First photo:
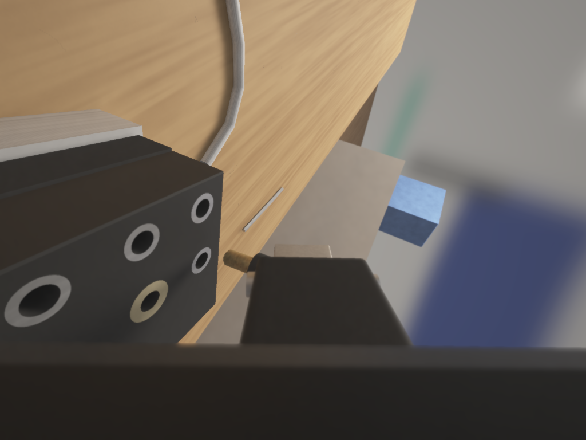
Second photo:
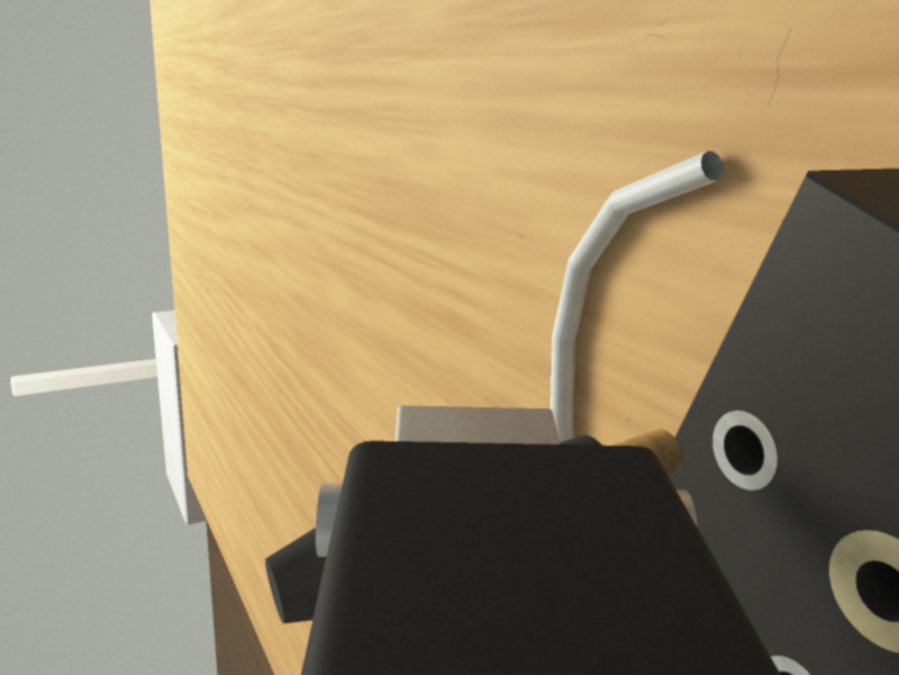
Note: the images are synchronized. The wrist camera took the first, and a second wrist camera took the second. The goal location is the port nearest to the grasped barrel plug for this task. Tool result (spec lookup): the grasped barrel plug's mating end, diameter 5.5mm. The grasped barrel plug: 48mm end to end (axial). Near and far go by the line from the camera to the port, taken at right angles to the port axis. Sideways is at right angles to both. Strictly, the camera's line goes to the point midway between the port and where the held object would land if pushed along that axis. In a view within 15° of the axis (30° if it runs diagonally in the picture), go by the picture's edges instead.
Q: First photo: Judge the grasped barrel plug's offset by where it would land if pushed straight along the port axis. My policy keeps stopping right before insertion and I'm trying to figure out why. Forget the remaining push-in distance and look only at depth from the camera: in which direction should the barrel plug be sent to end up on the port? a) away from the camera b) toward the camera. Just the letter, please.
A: b
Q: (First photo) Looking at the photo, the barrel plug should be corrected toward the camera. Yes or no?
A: Yes
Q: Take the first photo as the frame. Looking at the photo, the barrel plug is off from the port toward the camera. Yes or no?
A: No
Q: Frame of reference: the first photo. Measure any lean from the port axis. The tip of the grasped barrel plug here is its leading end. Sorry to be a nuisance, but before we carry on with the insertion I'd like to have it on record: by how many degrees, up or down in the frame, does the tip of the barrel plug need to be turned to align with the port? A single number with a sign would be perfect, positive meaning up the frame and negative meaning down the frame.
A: +5°
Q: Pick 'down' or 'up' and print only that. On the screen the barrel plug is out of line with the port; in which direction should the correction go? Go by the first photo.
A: down
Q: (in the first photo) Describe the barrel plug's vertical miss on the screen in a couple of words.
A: Too far up
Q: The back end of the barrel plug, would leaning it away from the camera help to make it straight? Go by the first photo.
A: Yes
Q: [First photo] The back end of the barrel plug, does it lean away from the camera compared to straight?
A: No
